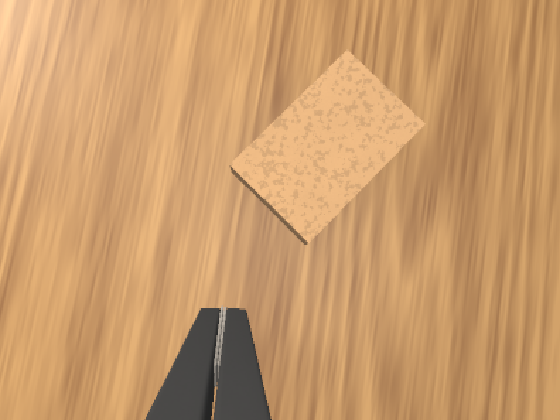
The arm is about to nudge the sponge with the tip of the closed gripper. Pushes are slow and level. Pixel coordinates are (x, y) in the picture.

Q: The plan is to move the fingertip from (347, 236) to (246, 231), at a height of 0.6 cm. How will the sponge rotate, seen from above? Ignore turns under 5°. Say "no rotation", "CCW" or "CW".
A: CW
